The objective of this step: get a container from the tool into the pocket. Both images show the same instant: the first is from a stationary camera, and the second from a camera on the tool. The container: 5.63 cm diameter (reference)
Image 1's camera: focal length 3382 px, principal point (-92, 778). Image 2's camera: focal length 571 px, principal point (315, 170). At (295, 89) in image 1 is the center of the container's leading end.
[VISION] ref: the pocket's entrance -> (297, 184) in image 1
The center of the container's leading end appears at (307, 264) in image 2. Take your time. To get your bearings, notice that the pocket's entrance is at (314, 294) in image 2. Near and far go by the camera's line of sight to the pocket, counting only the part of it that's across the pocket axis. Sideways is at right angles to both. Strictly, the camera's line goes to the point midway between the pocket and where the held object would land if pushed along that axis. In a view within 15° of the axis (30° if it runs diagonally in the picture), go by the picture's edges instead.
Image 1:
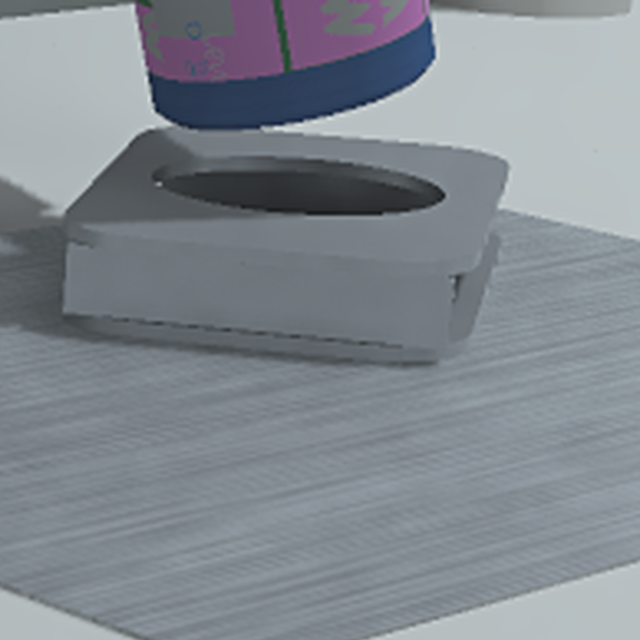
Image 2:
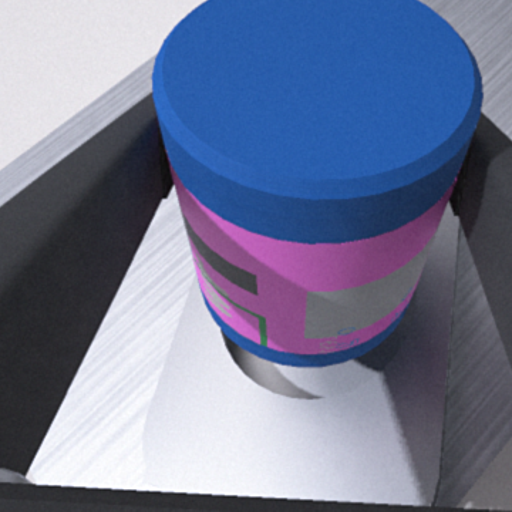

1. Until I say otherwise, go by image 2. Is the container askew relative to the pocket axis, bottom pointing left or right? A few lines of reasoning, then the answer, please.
Bottom at (307, 264)
50 mm back along its center line: (314, 137)
If it were straight, that would be at (250, 152)
The difference has a component of 64.5 px right
At about 5.11 px/mm, that's 64.5 / 5.11 = 12.6 mm
Its top leans asin(12.6 / 50) = 15° that way, so its bottom points left
So: Left
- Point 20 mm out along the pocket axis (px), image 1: (306, 83)
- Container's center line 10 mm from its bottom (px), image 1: (287, 39)
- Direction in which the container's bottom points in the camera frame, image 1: [0.21, 0.89, 0.41]
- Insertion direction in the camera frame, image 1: [-0.04, 0.93, 0.36]
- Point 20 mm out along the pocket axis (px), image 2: (298, 263)
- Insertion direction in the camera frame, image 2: [0.21, 0.57, 0.80]
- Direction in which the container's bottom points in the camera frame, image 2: [-0.04, 0.63, 0.78]
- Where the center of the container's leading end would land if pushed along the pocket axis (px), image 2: (321, 293)
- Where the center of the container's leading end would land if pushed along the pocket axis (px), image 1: (287, 184)
